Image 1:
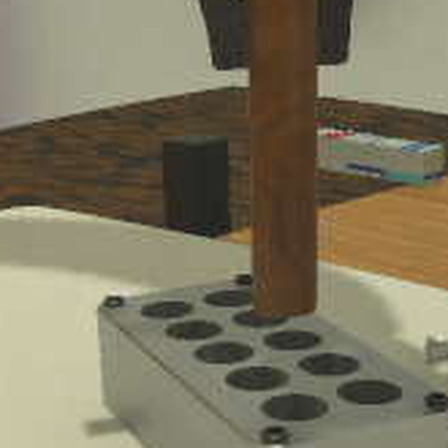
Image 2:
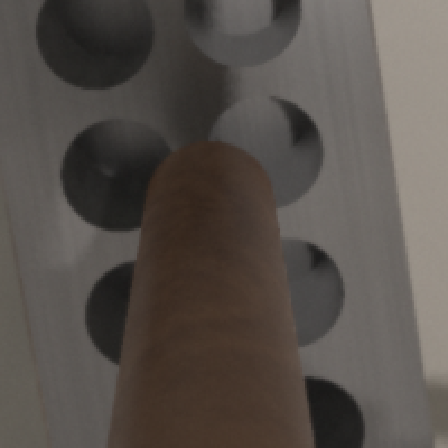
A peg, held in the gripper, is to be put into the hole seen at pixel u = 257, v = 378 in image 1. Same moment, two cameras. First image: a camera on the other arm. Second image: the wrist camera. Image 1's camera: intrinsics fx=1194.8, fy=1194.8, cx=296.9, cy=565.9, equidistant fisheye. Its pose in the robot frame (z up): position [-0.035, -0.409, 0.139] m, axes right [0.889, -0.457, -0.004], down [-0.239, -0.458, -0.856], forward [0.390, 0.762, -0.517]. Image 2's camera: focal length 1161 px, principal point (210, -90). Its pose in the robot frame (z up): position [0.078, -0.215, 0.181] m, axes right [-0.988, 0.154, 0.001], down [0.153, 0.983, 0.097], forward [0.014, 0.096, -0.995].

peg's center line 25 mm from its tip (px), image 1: (283, 205)
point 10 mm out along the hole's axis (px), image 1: (256, 339)
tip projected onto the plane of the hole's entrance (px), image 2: (210, 158)
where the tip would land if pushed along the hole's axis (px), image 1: (285, 373)
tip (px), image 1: (284, 307)
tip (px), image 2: (210, 203)
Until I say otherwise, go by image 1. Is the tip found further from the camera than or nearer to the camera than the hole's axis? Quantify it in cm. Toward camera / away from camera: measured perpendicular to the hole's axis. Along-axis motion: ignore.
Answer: further, 0.28 cm
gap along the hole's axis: 1.70 cm
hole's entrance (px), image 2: (264, 153)
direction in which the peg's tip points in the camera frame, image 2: [0.00, -0.10, 1.00]
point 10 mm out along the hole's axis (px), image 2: (268, 177)
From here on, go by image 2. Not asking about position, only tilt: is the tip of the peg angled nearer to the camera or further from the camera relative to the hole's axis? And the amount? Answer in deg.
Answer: 0°
